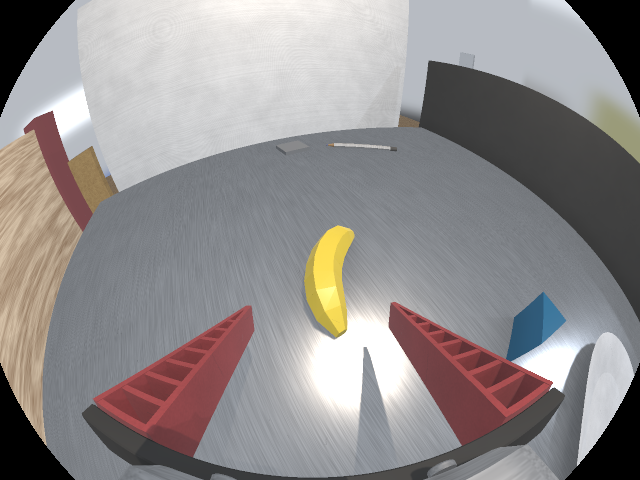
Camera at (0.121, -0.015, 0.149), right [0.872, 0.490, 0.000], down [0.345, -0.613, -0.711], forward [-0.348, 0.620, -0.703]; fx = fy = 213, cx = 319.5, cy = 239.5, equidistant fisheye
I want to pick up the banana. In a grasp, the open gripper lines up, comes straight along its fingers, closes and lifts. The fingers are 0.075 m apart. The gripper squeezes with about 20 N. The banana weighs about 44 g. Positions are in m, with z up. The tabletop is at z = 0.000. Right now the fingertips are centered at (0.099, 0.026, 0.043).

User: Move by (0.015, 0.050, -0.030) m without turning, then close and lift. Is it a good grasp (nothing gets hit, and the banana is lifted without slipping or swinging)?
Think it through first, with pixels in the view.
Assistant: Open fingertips: (321, 291) and (415, 286)
Their height above the table: 0.013 m
Way in: a finger hits the banana at (321, 310).
Answer: No.
